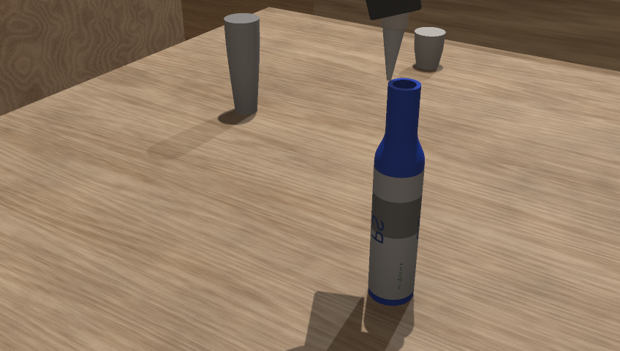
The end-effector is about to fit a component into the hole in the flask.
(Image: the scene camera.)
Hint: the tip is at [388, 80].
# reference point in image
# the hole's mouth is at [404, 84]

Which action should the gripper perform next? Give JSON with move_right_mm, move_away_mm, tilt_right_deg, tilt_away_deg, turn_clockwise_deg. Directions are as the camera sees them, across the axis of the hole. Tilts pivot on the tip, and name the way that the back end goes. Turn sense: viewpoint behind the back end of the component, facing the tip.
{"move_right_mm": 6.9, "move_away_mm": 6.8, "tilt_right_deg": -2, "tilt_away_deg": -8, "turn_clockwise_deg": 0}

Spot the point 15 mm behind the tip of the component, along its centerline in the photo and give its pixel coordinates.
[392, 45]

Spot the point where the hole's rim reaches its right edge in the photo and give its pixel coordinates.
[416, 84]

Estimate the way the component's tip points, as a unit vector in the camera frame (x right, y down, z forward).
[-0.05, 0.93, 0.37]

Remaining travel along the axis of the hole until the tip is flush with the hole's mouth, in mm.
4.1 mm

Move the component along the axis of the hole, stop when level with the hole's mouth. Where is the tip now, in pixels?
[388, 89]

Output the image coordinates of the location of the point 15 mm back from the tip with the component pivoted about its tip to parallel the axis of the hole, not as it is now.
[390, 46]
